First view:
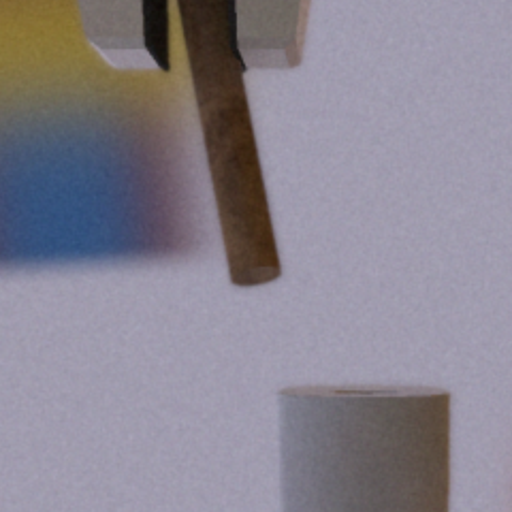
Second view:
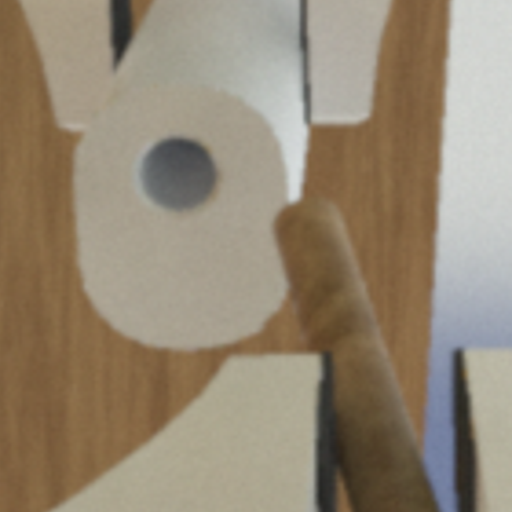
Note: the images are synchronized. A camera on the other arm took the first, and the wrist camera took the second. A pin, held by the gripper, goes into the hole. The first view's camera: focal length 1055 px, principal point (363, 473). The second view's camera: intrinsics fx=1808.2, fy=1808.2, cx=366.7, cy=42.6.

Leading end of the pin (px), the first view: (256, 277)
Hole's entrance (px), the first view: (365, 391)
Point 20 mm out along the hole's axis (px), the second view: (147, 266)
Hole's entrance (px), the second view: (177, 176)

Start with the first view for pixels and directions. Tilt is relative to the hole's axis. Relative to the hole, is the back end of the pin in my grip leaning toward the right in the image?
No

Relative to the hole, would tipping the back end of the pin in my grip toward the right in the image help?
Yes
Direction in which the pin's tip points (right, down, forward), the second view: [-0.21, -0.48, 0.85]
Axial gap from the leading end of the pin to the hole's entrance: 11.2 mm
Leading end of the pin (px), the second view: (306, 225)
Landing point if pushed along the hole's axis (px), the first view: (258, 391)

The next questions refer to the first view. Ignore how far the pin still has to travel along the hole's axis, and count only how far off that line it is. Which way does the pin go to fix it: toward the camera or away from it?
Toward the camera, 1.0 mm.

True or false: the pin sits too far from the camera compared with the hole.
True
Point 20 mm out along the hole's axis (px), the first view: (365, 183)
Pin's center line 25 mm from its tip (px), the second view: (377, 453)

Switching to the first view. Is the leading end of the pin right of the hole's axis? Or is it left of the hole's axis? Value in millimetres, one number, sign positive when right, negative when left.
-10.7
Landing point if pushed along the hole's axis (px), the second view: (311, 178)

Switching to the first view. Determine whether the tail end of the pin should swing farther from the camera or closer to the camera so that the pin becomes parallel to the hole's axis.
Closer
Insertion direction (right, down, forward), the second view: [0.00, -0.24, 0.97]
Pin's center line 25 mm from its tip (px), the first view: (210, 43)

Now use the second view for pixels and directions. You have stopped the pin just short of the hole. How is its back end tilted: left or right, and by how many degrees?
Right, 15°

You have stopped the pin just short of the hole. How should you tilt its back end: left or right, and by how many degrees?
Left, 15°
